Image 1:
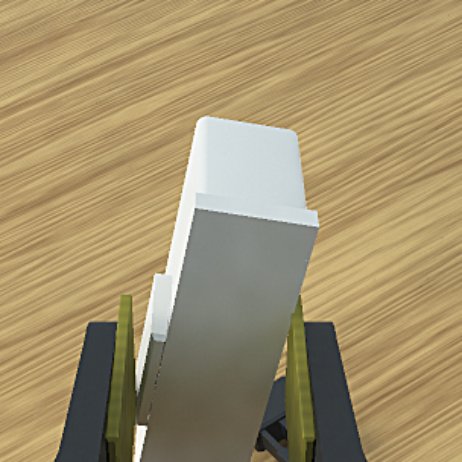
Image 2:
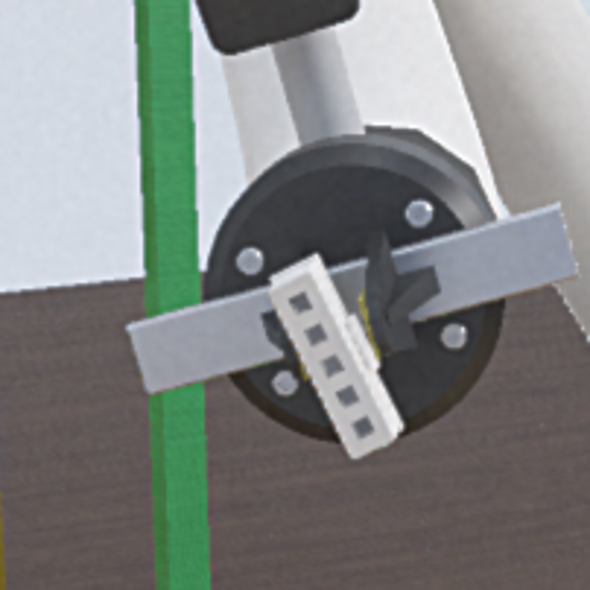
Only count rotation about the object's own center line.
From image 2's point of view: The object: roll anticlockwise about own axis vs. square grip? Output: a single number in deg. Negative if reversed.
+11
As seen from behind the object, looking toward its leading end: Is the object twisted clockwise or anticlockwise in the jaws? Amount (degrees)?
11° clockwise
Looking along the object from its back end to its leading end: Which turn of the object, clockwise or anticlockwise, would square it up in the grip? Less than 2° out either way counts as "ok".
anticlockwise
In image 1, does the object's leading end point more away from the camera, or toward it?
away
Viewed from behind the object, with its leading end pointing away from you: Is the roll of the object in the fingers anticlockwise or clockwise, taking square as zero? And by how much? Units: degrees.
11° clockwise
